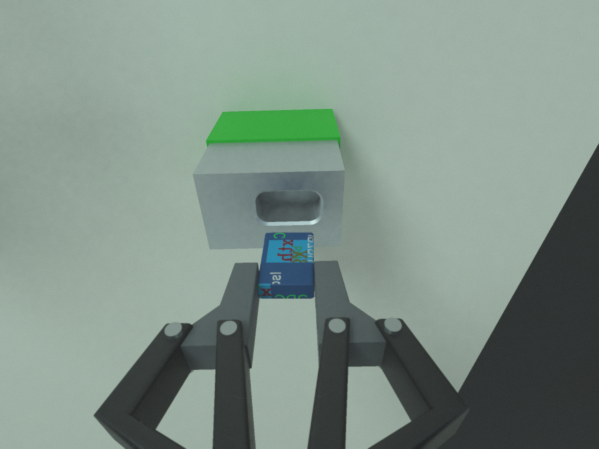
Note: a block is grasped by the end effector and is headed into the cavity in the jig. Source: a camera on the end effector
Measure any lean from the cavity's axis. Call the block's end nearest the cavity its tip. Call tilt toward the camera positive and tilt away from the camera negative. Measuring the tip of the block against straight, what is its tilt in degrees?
+2.4°
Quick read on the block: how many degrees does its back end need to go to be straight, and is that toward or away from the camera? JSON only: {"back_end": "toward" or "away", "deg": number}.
{"back_end": "toward", "deg": 2.4}
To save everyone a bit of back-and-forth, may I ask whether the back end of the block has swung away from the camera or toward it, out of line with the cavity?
Away
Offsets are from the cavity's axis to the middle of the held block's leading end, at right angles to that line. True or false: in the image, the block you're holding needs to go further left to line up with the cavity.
True
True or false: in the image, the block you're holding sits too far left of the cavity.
False
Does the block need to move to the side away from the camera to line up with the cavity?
No
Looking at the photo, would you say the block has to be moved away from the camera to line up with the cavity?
No
